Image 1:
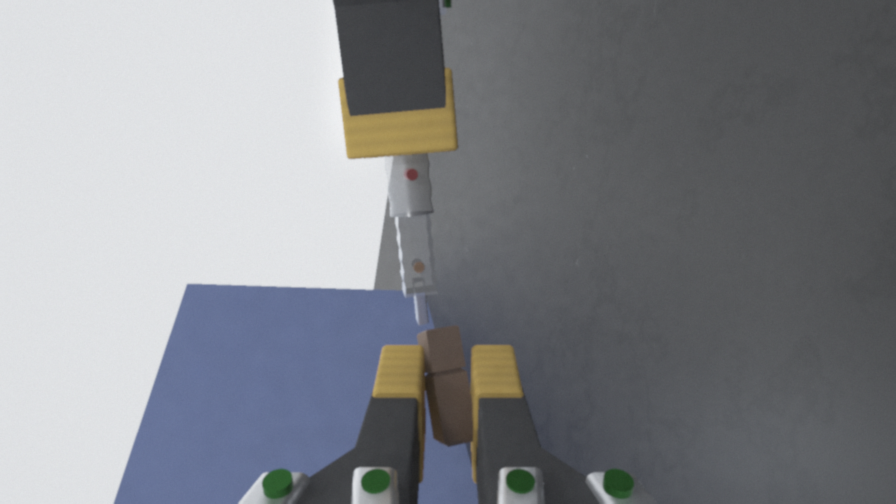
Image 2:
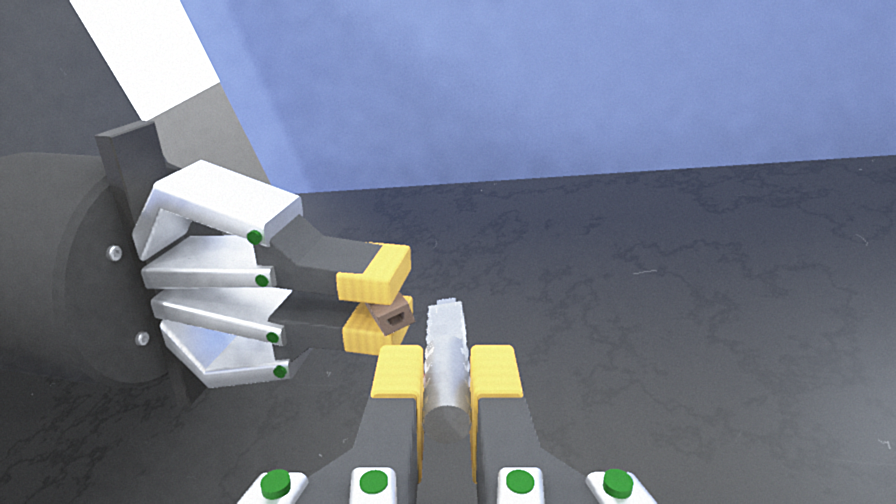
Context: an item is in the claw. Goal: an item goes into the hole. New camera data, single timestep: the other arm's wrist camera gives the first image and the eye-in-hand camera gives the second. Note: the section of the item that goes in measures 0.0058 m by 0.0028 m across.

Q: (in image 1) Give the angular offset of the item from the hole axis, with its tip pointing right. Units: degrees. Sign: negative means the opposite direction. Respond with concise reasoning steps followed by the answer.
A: Tip at [422, 321]
30 mm back along its center line: [411, 206]
If it were straight, that would be at [404, 211]
The difference has a component of 7.4 px right
At about 3.86 px/mm, that's 7.4 / 3.86 = 1.9 mm
Its tail end leans asin(1.9 / 30) = 4° that way, so its tip points left
Final answer: -4
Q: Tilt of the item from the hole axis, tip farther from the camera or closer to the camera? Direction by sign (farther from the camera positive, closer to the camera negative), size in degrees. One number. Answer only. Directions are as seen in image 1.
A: 22
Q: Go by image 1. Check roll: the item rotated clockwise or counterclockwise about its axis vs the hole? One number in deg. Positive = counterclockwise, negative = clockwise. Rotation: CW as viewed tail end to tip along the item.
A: -8
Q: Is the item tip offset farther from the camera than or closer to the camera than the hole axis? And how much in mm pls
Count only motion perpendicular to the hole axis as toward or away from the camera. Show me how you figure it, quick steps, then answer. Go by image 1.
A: Image 1: tip at [422, 321], hole at [436, 329]
Image 2: tip at [446, 302], hole at [396, 319]
Let g be the gap along the axis, d the offset away from image 1's camera, and s the offset to the right in image 1
s ≈ -3.1 mm
In image 1 it looks 2.5 mm out along the axis: 1.0 g - 0.05 d = 2.5
In image 2 it looks 15.4 mm across the axis (right is positive): 0.9 d - 0.43 s = 15.4
Solving: g = 3.3 mm, d = 15.6 mm
Final answer: Farther, 15.6 mm
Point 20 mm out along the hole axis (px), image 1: [422, 245]
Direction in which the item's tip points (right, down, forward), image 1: [0.09, 0.98, 0.18]
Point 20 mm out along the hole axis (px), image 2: [416, 347]
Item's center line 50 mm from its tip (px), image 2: [446, 408]
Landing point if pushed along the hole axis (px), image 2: [443, 299]
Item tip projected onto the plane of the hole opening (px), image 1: [424, 334]
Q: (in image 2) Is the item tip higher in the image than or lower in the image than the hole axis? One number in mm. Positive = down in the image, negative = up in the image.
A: -4.6
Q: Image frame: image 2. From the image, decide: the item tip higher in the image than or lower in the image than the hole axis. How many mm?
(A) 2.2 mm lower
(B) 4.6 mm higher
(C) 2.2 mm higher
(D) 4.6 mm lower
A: B
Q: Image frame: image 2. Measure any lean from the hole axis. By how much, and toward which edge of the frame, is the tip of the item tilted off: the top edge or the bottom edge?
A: 6° toward the top edge
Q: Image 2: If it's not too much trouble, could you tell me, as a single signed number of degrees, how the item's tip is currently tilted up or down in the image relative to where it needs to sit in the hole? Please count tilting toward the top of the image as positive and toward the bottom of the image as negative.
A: +6°
